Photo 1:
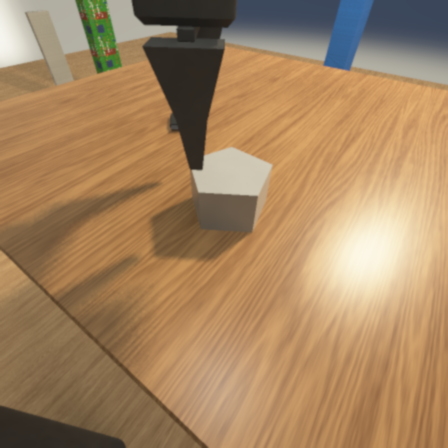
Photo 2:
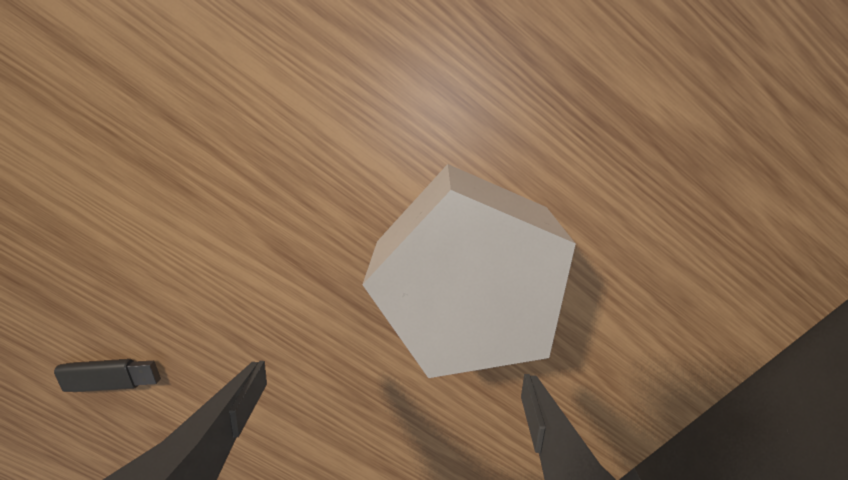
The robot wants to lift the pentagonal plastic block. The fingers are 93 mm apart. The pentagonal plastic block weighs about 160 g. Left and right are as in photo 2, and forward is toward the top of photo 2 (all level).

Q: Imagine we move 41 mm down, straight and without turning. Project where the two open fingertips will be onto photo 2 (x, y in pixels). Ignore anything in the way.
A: (298, 314) and (505, 324)

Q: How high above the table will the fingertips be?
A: 19 mm

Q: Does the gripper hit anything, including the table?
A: Yes

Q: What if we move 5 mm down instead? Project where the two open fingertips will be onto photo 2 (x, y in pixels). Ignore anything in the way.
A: (271, 363) and (519, 375)
